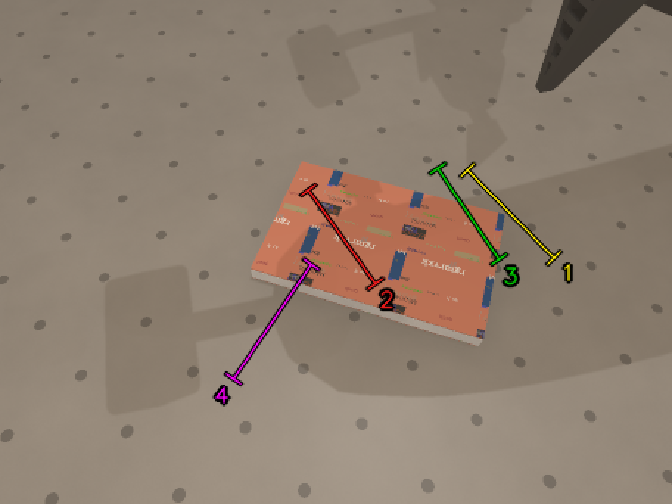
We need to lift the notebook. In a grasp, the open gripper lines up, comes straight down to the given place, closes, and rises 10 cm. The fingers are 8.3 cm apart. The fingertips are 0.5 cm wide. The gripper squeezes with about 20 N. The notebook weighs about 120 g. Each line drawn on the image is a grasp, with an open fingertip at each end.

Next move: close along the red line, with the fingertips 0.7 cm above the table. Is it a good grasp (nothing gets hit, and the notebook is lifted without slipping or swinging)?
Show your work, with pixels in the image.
Open fingertips: (308, 190) and (375, 283)
Way in: a finger hits the notebook at (302, 183).
Answer: No
